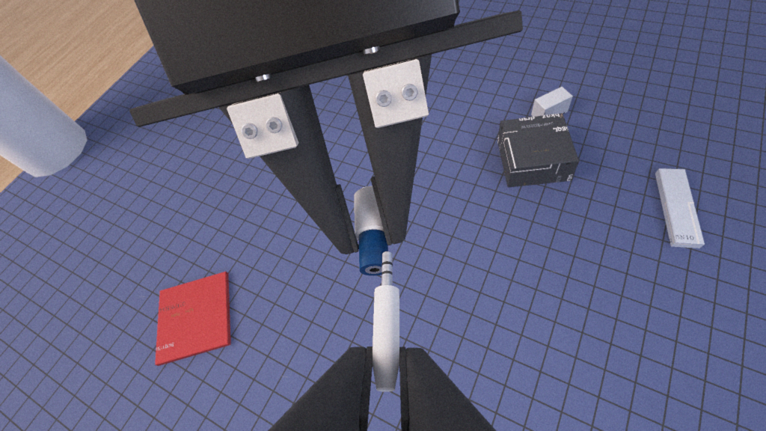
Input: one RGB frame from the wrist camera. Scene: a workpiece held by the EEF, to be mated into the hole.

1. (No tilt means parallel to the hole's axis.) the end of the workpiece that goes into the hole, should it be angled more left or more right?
left
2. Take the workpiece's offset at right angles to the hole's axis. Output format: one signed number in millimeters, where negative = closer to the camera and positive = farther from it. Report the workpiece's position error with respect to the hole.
-22.3
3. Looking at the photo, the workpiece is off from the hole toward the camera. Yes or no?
Yes
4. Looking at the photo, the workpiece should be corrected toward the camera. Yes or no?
No
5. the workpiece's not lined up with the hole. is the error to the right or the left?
to the right
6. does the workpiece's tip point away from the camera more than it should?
yes
